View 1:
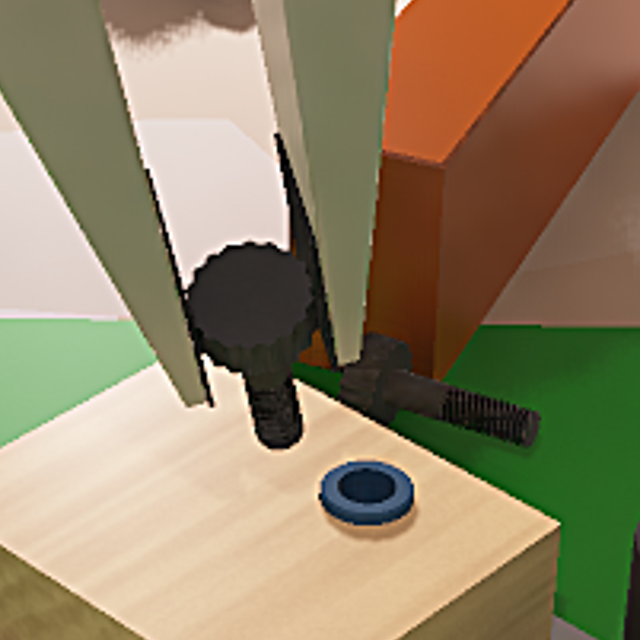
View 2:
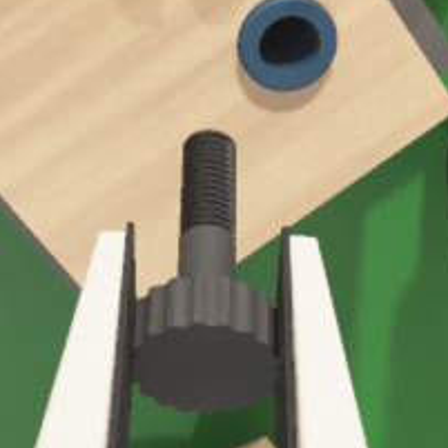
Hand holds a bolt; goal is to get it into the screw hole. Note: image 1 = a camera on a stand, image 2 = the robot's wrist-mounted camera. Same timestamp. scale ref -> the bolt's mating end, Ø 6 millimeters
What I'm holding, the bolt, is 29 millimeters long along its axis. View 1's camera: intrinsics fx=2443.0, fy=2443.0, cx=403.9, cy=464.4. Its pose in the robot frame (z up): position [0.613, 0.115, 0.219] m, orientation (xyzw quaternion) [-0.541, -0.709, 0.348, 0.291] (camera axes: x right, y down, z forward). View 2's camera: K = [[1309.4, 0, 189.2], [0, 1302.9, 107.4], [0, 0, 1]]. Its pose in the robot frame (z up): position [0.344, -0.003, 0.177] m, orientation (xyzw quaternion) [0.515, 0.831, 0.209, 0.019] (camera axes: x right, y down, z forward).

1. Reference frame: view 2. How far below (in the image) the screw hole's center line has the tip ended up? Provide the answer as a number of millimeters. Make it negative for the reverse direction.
5.9
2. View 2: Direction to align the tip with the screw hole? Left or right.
right
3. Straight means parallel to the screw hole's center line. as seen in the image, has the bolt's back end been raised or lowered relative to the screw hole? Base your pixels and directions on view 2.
it's been lowered.
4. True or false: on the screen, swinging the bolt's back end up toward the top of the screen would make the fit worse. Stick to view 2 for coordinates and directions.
False
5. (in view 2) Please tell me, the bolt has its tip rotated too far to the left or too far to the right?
Too far to the right.
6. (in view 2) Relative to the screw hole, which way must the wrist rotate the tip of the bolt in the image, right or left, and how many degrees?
Left, 12 degrees
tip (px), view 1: (280, 430)
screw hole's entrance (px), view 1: (367, 486)
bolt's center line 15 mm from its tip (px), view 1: (265, 364)
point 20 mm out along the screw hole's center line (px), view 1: (371, 355)
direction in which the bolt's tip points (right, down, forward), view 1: [0.07, 0.50, 0.86]
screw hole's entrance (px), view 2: (289, 45)
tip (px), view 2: (209, 146)
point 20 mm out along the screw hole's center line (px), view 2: (338, 107)
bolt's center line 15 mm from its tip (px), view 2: (207, 251)
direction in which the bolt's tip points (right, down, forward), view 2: [0.03, -0.69, 0.73]
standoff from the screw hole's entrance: 14.5 mm
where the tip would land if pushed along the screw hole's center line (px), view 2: (185, 99)
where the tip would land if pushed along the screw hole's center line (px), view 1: (279, 526)
